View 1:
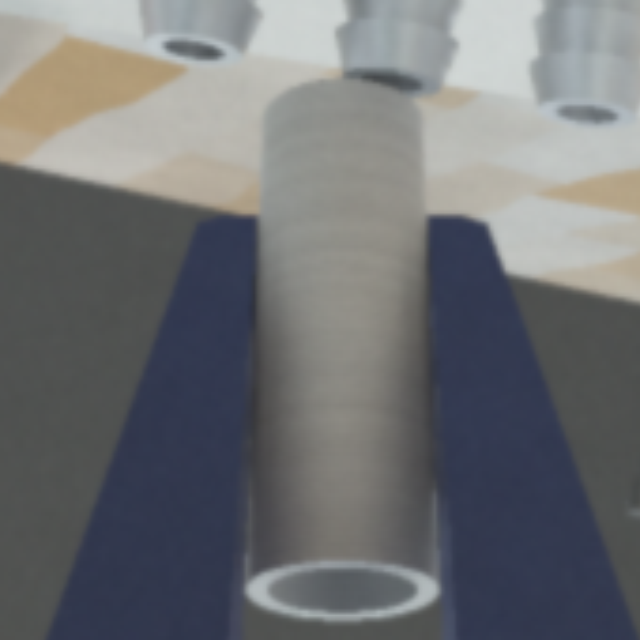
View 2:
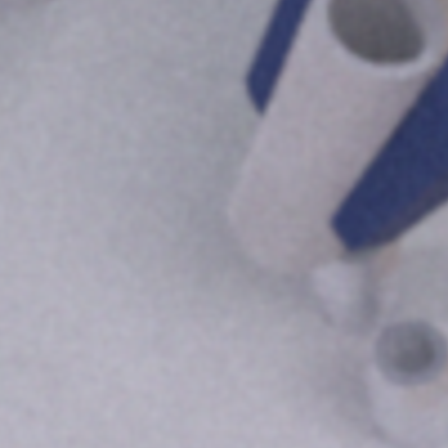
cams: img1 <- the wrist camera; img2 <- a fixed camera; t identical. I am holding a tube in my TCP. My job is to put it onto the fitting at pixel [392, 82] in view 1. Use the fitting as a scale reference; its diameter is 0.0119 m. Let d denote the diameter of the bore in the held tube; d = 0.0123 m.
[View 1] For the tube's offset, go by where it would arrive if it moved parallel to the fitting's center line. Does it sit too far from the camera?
Yes.
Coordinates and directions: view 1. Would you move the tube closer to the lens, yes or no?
Yes
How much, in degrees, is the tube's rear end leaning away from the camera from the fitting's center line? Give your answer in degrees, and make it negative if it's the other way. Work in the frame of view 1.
-16
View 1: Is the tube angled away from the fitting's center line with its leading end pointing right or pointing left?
Left
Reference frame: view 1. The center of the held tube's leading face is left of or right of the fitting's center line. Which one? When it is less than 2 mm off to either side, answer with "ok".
Left
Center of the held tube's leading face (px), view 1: (342, 119)
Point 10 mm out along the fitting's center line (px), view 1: (379, 186)
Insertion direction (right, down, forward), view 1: [0.13, -0.92, 0.36]
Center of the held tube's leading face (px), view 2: (289, 219)
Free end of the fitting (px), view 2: (352, 231)
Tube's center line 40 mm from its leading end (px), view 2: (370, 42)
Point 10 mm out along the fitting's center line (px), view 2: (348, 191)
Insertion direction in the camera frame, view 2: [-0.04, 0.50, 0.86]
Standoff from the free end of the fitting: 0.0024 m
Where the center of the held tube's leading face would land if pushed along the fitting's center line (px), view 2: (291, 229)
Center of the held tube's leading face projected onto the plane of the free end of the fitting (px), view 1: (345, 95)
